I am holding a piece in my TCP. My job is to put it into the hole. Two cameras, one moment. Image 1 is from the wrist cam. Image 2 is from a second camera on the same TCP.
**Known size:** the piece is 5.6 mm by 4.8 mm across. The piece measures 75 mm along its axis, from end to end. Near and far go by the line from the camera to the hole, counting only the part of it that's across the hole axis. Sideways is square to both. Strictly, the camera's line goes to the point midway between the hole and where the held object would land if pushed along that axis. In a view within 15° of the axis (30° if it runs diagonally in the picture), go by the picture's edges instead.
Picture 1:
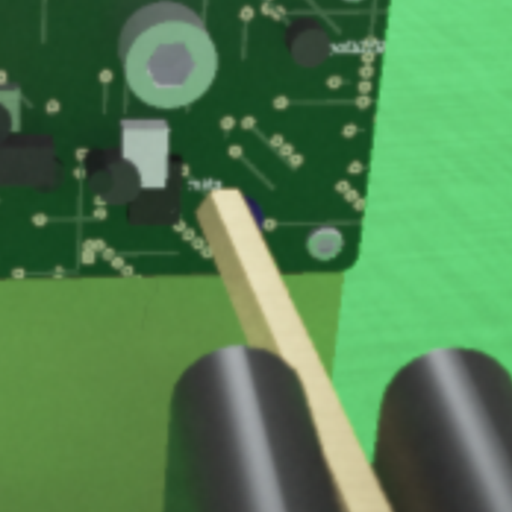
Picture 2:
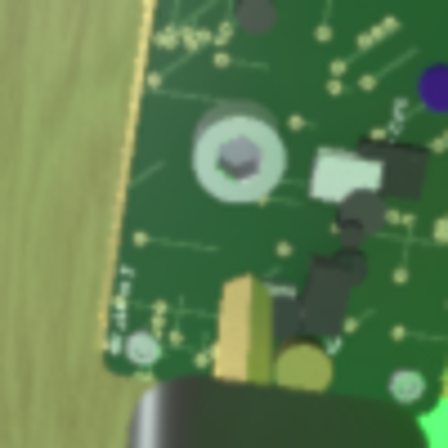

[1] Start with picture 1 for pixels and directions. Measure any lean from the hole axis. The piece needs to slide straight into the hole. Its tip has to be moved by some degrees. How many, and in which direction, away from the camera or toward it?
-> 2 degrees, toward the camera.
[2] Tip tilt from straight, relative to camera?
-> 2° away from the camera.
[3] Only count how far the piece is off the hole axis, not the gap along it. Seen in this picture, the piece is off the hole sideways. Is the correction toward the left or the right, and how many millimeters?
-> Toward the right, 0.8 mm
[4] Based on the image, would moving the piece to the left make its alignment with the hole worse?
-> Yes
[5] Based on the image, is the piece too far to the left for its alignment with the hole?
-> Yes
